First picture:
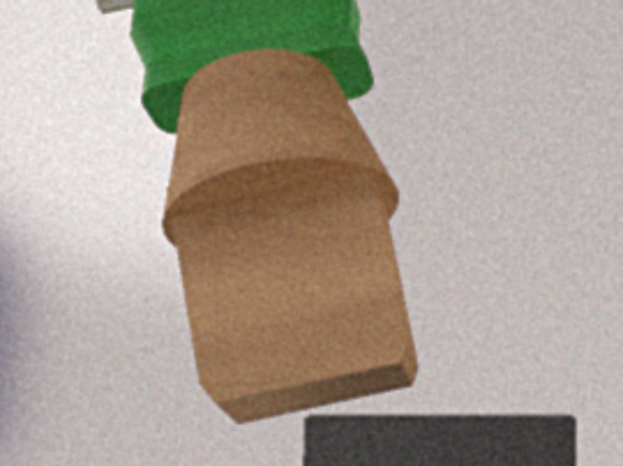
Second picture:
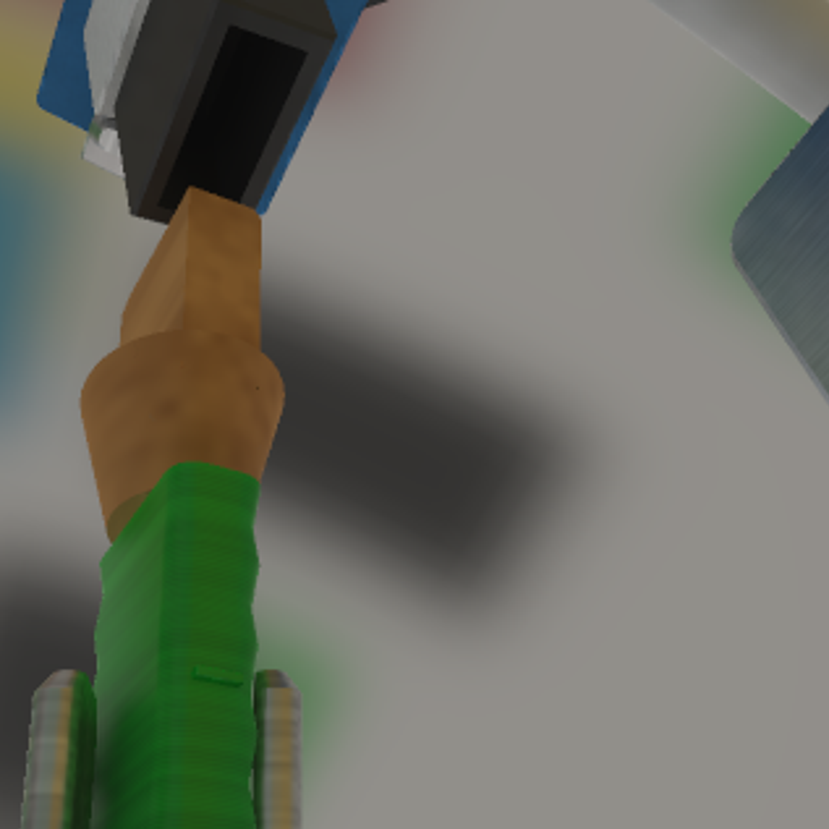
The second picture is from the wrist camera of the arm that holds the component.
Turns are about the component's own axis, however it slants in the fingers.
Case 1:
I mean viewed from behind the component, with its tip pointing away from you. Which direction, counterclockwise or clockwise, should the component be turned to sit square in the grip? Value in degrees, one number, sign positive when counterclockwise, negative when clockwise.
26.2
